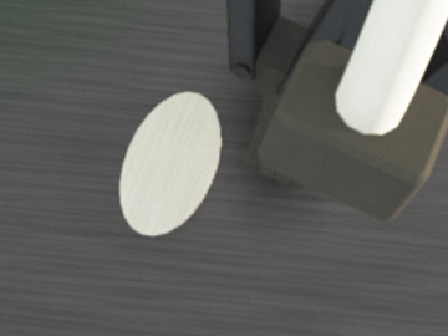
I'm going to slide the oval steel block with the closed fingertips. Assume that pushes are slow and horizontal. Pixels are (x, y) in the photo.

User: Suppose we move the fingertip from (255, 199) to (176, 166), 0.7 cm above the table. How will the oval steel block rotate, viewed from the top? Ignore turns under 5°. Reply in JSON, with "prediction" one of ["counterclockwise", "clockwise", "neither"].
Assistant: {"prediction": "neither"}
